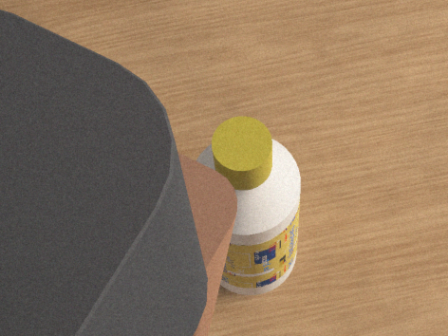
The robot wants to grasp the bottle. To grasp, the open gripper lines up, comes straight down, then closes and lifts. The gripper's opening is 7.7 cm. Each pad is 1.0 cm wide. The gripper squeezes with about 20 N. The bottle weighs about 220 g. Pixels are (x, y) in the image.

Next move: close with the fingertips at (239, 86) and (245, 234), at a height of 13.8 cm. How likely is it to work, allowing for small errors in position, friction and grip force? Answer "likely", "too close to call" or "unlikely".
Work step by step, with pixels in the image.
Way in: clear.
The fingers overlap it by 1.5 cm from their tips.
Width at the pads: 2.7 cm
Once gripped, the pads press on it head-on.
Weight: about 220 g
Center of mass: (247, 213), 0.0 cm horizontally from the middle of where it's gripped
The pads can hold that.
Answer: likely
